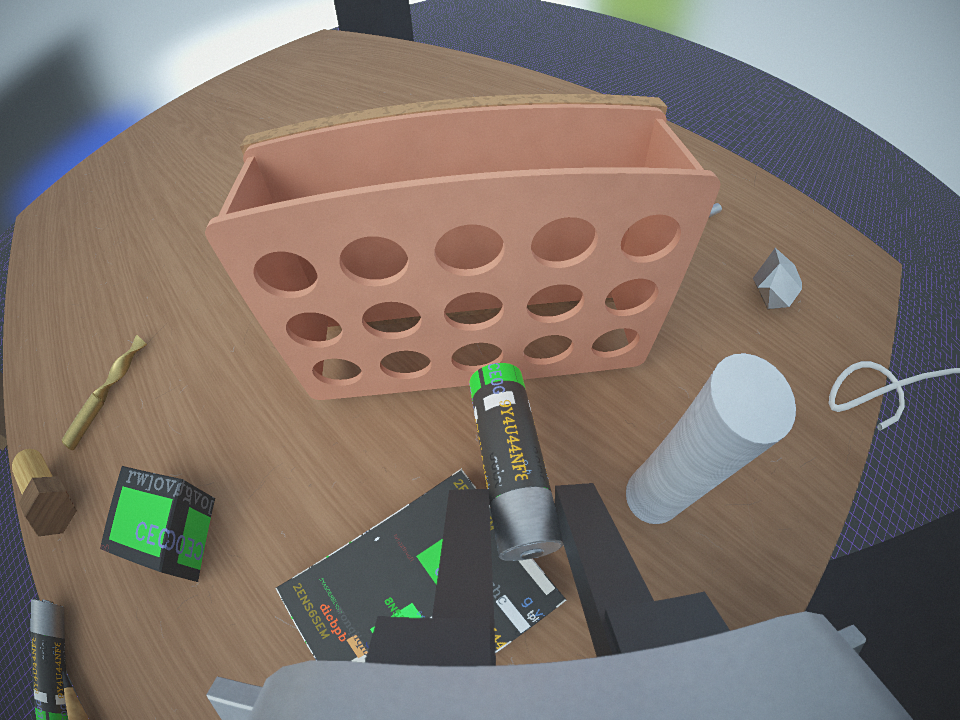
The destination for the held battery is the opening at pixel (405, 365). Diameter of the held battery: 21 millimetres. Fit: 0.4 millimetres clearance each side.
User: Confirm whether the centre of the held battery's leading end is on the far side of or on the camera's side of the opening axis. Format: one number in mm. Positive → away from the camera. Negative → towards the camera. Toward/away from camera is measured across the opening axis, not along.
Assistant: -5
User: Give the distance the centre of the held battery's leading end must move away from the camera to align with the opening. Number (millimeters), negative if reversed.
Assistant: +5
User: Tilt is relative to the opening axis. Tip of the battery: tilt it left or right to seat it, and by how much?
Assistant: Right by 2°
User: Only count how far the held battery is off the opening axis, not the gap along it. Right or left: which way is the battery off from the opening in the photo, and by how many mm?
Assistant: Right, 36 mm
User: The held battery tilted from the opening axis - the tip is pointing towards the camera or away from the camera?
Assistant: Away
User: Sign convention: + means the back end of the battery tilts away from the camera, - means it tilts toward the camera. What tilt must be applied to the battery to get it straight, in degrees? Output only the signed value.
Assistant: +7
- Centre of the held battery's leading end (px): (495, 379)
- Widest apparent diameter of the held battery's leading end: 53 px
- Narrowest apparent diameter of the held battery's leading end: 32 px
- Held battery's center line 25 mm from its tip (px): (507, 433)
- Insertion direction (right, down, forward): [-0.10, -0.83, 0.54]
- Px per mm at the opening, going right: 2.4
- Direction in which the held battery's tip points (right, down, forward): [-0.14, -0.76, 0.64]
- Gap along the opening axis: 13 mm
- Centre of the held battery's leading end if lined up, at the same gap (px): (406, 392)
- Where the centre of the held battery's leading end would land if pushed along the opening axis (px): (491, 352)
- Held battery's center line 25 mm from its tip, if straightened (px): (503, 437)
